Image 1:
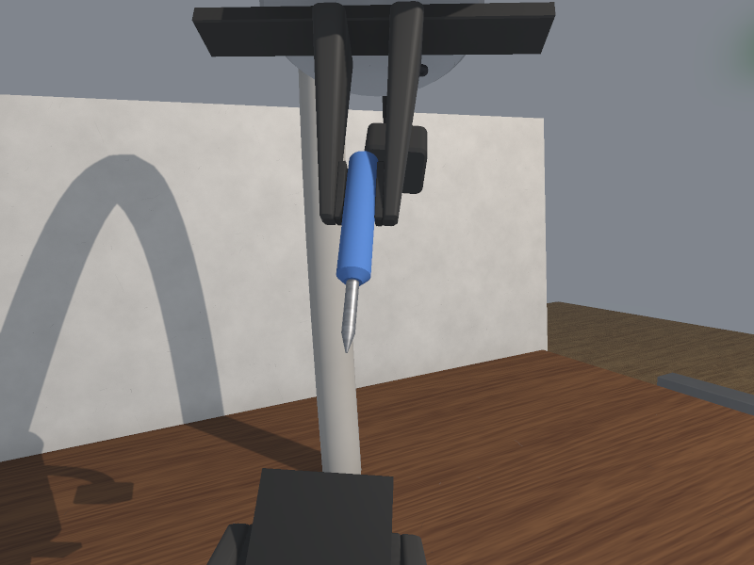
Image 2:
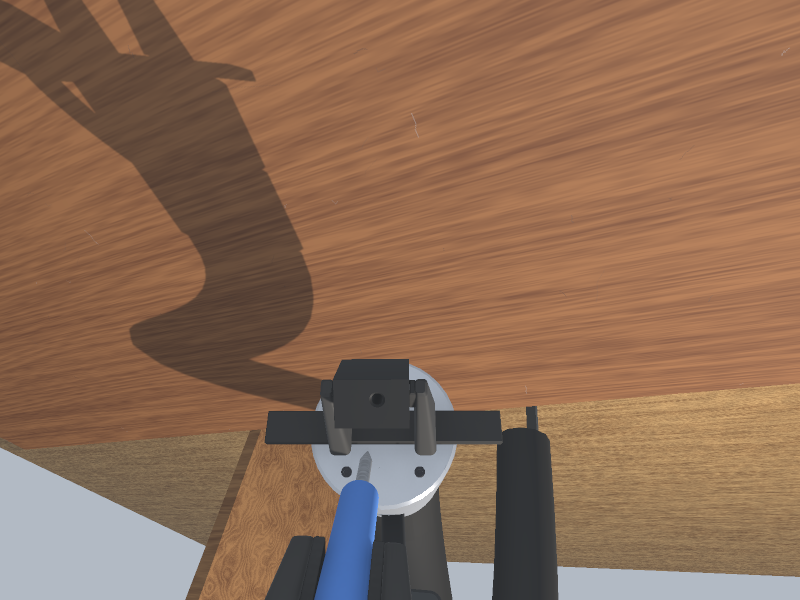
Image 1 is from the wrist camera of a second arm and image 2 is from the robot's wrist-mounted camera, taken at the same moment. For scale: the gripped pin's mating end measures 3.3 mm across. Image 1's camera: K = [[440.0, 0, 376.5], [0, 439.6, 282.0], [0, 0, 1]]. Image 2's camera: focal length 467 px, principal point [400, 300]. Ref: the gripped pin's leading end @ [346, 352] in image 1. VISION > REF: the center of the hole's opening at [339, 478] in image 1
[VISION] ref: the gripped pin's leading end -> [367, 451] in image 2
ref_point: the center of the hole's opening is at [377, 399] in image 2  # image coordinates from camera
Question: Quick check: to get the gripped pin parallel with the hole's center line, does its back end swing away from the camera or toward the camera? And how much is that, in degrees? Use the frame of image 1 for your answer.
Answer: 0°
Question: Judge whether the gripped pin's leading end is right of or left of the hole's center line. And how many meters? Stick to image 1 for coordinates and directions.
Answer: Left, 0.0011 m
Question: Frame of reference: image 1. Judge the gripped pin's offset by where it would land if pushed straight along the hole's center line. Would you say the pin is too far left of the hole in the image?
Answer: Yes
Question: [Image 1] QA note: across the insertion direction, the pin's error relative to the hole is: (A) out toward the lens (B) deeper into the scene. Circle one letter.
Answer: A
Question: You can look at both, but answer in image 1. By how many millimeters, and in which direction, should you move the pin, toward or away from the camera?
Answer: 4.0 mm away from the camera
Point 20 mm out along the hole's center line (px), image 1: [348, 385]
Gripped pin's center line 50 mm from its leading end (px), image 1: [361, 189]
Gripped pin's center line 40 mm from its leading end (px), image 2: [348, 557]
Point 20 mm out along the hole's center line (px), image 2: [372, 427]
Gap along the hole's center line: 0.0264 m
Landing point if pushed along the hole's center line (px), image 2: [374, 411]
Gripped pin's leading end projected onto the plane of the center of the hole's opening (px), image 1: [334, 476]
